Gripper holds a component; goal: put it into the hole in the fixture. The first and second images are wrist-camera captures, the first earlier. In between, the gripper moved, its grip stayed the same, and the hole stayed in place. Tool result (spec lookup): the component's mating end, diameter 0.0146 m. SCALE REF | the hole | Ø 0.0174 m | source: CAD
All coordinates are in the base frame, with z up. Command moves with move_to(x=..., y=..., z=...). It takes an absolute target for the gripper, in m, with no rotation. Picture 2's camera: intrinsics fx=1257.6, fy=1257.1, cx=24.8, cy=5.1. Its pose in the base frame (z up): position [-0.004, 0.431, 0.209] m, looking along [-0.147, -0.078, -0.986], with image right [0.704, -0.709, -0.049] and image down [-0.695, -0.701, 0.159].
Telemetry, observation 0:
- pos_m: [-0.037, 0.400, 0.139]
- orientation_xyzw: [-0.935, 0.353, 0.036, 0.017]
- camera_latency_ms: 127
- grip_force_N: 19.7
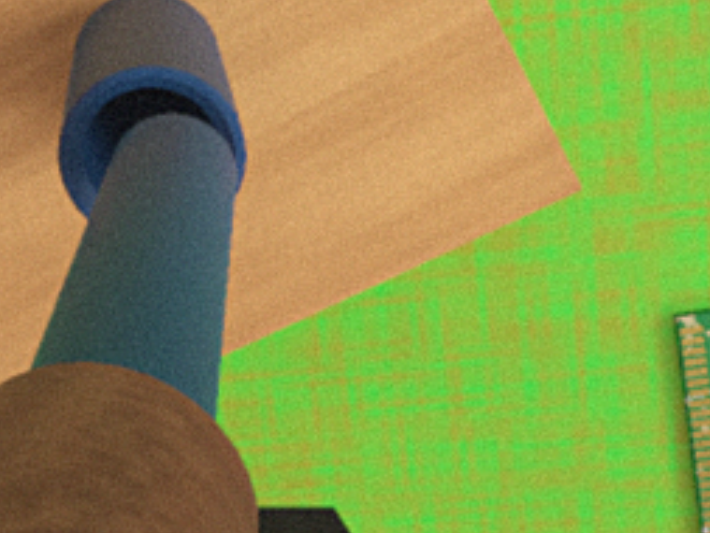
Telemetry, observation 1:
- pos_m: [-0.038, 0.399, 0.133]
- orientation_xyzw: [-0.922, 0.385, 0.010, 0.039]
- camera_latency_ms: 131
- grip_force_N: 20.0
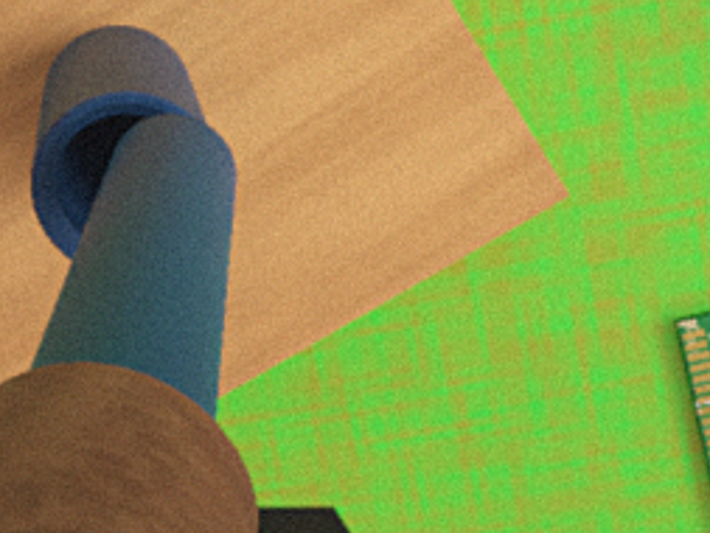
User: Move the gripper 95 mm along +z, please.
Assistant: move_to(x=-0.038, y=0.399, z=0.228)
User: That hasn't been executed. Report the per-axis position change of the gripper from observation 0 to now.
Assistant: [-0.001, -0.001, -0.006]
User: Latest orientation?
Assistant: [-0.922, 0.385, 0.010, 0.039]
